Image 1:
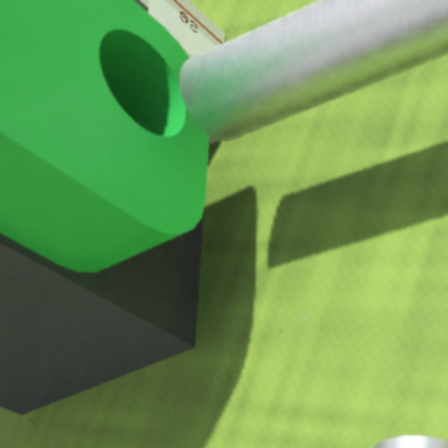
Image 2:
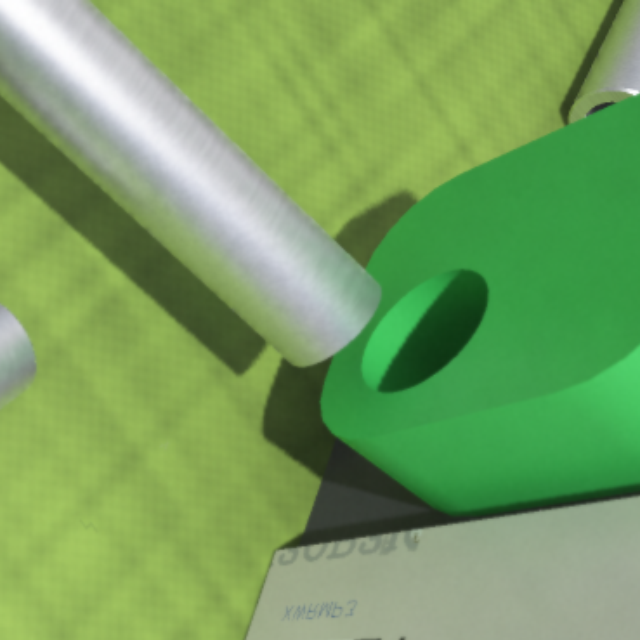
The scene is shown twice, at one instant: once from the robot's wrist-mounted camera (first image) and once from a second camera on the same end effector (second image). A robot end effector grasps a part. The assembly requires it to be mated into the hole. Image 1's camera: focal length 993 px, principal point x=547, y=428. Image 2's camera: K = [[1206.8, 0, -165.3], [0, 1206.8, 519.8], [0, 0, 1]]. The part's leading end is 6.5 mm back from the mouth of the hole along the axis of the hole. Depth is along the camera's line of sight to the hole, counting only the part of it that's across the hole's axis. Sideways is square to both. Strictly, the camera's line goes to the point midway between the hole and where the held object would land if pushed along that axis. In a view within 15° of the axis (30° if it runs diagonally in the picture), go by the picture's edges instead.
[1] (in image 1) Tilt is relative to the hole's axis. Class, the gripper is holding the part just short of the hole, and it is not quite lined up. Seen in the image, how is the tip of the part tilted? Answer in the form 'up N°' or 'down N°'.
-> up 3°
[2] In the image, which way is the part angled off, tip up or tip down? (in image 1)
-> Tip up
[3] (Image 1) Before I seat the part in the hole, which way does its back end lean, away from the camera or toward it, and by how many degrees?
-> Toward the camera, by 5 degrees.
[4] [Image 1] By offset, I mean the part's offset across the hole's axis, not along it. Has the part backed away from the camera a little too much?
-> Yes
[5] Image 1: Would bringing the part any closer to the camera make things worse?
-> No
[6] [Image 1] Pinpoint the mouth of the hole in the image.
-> x=144, y=83
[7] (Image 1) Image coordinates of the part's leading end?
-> x=212, y=99
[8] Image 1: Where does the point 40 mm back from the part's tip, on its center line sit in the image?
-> x=401, y=19
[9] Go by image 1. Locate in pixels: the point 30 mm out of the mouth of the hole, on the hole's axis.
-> x=284, y=8
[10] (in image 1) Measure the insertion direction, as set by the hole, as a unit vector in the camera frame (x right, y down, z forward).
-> [-0.89, 0.26, 0.38]
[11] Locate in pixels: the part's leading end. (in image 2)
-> x=332, y=322
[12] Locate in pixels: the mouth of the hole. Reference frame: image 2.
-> x=422, y=331
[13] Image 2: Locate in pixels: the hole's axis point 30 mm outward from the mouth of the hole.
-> x=251, y=195
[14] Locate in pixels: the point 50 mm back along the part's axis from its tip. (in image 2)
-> x=61, y=65
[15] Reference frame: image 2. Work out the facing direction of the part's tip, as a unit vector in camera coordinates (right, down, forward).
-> [0.77, 0.59, 0.26]
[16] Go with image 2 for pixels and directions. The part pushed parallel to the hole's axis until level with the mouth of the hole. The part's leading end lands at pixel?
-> x=367, y=349
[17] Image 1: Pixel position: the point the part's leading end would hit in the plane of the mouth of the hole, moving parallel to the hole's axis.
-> x=183, y=114
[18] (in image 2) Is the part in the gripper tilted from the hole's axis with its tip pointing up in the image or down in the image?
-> down
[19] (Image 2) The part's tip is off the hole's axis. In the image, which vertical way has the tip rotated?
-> Down
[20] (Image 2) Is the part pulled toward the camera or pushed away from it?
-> pushed
